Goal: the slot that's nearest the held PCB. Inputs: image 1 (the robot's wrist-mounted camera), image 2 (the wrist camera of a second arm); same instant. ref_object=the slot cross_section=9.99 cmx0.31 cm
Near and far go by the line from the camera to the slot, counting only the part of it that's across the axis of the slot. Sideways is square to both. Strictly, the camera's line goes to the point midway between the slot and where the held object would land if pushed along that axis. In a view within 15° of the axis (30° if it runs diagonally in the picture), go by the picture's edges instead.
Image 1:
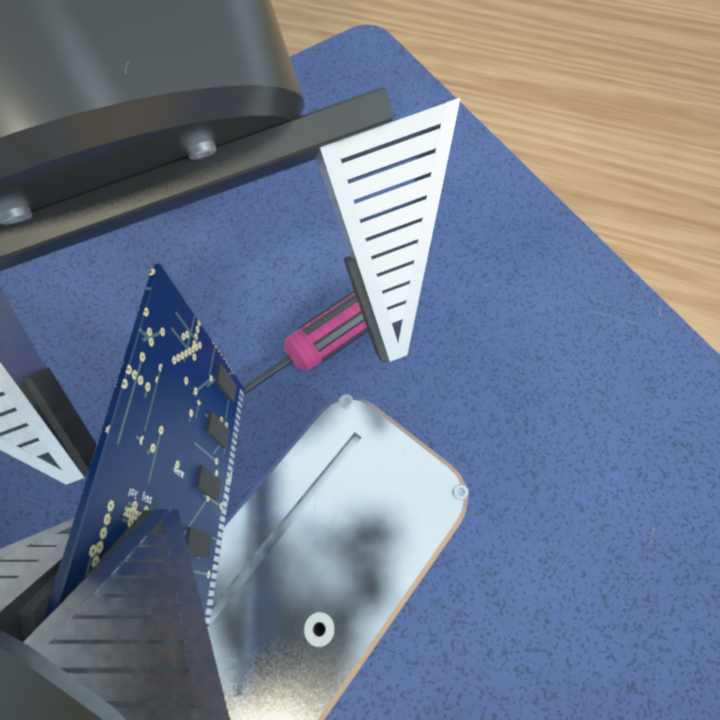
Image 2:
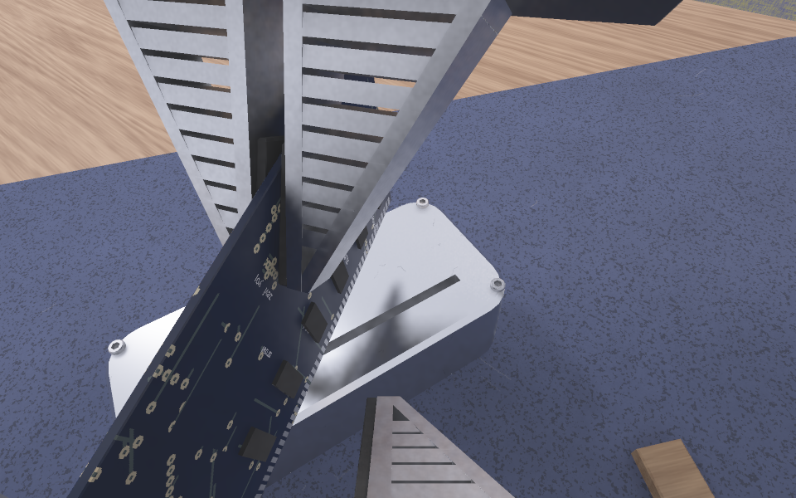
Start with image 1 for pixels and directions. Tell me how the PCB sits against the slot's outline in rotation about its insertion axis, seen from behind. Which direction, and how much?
Counterclockwise, 39 degrees
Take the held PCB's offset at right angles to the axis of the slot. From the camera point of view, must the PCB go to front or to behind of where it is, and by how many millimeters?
To front, 5 mm
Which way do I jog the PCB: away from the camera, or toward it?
toward
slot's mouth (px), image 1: x=252, y=564
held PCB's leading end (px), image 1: x=217, y=554
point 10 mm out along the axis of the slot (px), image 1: x=243, y=567
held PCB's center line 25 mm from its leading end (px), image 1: x=177, y=542
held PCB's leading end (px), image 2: x=326, y=341
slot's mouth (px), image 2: x=324, y=349
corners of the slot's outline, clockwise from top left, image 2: x=162, y=431, x=452, y=275, x=457, y=282, x=164, y=441
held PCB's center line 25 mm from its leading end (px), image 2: x=302, y=305
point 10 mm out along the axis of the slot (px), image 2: x=317, y=334
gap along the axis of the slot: 16 mm
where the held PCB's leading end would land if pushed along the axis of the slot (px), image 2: x=336, y=365
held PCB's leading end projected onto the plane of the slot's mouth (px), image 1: x=233, y=551
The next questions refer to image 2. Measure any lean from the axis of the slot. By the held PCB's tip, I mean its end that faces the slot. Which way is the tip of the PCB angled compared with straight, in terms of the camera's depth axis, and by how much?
Away from the camera, 8°
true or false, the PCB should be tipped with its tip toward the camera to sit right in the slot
true
